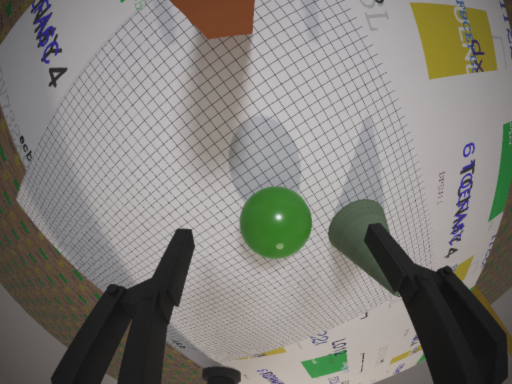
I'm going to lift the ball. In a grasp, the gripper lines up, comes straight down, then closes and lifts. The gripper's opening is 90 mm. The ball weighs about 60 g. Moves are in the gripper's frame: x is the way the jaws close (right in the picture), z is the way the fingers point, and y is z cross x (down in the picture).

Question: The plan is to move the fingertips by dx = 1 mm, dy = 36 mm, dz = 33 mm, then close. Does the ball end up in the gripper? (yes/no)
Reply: no
